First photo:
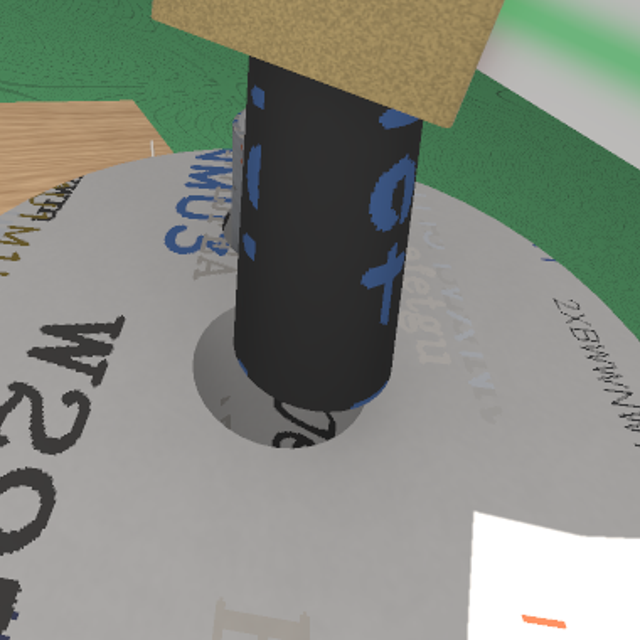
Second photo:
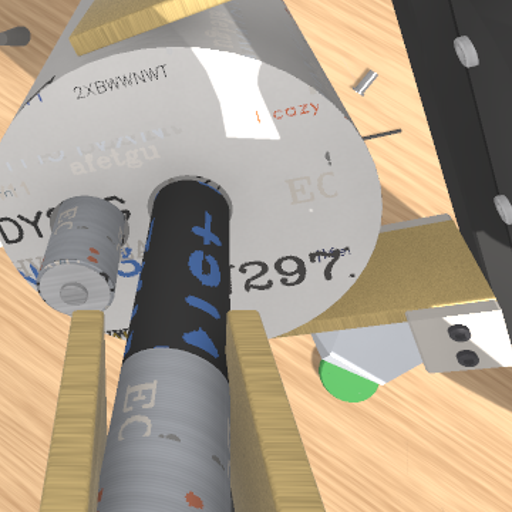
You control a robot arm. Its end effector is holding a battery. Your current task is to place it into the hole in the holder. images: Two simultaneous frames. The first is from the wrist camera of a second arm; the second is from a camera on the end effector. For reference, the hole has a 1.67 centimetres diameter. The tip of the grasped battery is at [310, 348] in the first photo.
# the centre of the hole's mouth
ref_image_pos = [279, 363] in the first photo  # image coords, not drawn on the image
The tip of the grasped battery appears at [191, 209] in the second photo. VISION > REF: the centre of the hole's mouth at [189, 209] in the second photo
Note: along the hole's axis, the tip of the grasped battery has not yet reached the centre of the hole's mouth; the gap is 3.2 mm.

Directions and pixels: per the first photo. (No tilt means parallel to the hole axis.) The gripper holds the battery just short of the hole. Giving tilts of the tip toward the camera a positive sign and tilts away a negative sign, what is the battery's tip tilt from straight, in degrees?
+5°
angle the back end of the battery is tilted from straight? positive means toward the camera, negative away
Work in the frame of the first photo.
-5°
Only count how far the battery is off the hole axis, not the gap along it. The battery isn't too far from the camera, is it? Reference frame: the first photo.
No, it isn't.
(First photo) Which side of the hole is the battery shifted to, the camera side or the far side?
The camera side, 1.0 mm.
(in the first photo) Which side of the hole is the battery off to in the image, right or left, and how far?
Right, 2.8 mm
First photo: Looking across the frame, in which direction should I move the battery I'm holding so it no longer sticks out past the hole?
To the left.
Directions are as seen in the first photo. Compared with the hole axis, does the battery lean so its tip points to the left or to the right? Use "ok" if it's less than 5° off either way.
ok
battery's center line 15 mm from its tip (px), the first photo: [324, 200]
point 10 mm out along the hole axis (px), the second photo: [190, 249]
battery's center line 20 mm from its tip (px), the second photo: [182, 301]
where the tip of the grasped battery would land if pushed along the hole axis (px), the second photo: [190, 197]
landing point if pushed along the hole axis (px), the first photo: [309, 375]
